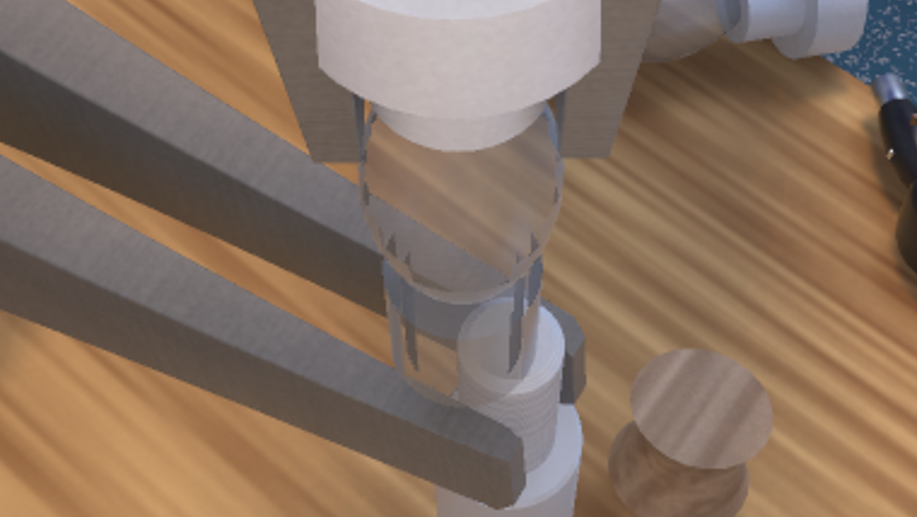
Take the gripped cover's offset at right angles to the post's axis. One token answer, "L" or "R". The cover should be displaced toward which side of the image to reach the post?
R
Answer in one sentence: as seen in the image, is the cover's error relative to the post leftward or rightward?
Its error is leftward.
